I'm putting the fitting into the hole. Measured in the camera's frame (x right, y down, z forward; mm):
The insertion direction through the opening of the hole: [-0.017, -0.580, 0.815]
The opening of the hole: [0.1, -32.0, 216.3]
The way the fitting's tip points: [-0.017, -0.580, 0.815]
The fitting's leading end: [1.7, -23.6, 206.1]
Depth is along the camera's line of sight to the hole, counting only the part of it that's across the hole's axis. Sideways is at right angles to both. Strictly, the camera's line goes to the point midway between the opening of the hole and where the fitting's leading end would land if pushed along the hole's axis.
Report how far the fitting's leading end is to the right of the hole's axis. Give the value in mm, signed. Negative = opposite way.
1.3

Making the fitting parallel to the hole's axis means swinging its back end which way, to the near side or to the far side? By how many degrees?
0 deg

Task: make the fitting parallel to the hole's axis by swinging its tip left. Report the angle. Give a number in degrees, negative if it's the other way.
0

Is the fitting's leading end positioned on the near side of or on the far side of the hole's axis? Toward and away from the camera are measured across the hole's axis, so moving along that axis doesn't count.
Far side
